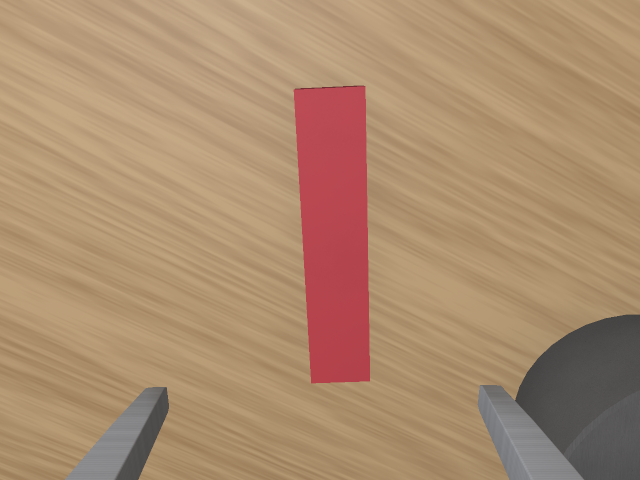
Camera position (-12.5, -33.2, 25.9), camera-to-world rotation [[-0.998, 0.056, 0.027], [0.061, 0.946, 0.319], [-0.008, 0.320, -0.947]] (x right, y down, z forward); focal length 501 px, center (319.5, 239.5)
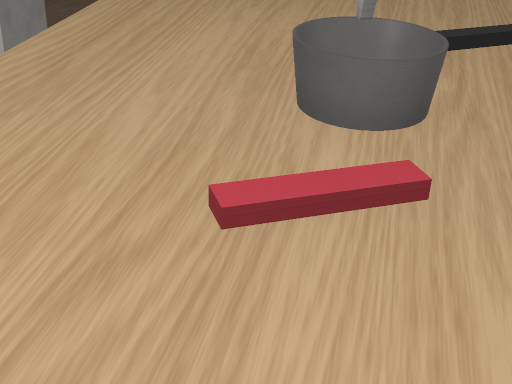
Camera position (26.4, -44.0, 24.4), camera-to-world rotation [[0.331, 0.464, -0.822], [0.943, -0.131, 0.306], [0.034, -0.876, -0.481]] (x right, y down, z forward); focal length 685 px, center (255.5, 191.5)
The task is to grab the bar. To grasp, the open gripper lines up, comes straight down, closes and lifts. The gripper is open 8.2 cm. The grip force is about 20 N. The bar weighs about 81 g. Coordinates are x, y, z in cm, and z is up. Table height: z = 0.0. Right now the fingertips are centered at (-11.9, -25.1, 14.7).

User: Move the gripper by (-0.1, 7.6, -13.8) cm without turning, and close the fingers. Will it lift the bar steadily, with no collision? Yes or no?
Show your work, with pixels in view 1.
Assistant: Open fingertips: (262, 360) and (405, 359)
Their height above the table: 0.8 cm
Way in: clear.
The fingers overlap it by 0.9 cm from their tips.
Width at the pads: 3.2 cm
Once gripped, the pads press on it head-on.
Weight: about 81 g
Center of mass: (335, 244), 7.0 cm horizontally from the middle of where it's gripped
The pads can hold that.
Answer: Yes
